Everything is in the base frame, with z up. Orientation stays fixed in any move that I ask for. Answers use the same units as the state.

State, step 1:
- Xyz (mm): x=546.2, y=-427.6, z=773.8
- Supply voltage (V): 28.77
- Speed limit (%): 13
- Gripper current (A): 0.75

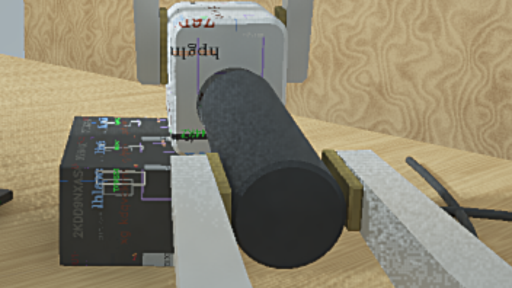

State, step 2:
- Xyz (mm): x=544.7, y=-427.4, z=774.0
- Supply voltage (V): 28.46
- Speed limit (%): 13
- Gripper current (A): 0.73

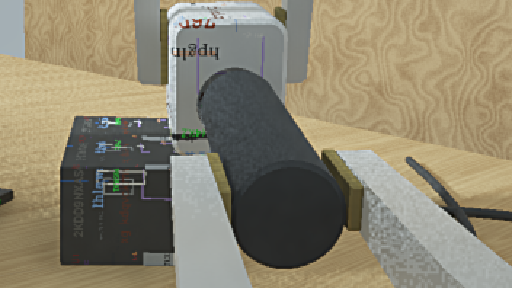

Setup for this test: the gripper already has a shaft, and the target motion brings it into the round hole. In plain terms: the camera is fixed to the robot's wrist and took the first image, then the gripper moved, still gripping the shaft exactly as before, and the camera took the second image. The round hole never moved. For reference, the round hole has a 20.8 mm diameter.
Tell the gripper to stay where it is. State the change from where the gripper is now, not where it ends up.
x=0.0, y=0.0, z=0.0
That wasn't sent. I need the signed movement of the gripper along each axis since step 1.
x=-1.5, y=0.2, z=0.2
